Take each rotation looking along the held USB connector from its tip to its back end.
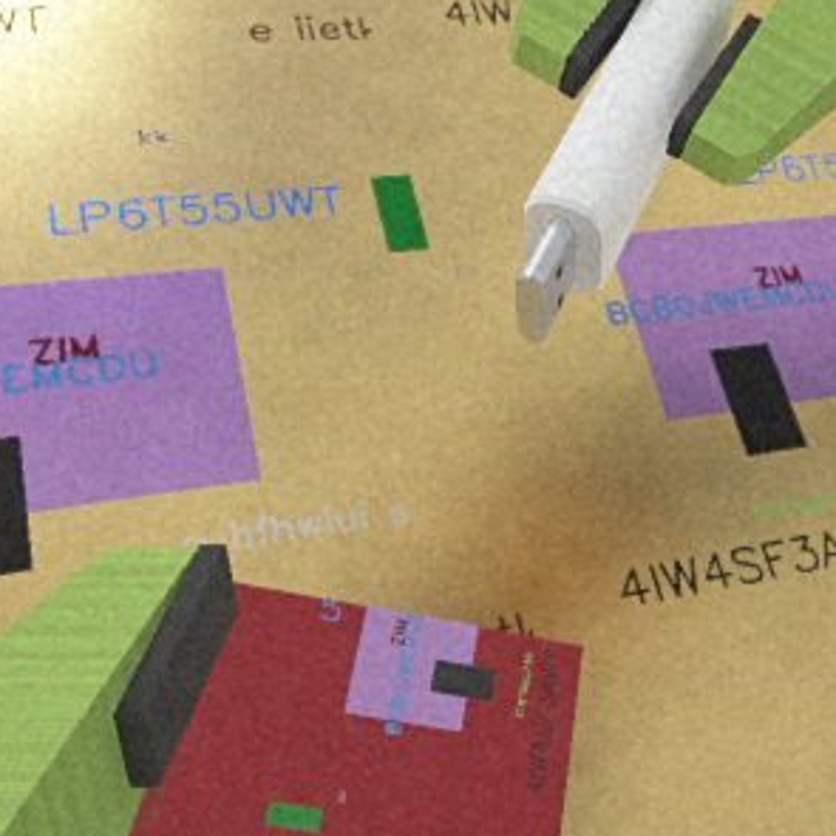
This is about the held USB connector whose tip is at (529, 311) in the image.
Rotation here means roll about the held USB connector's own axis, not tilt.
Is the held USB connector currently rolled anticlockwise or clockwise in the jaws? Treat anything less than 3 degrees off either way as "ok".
Anticlockwise
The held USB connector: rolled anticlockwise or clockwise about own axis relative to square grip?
Anticlockwise
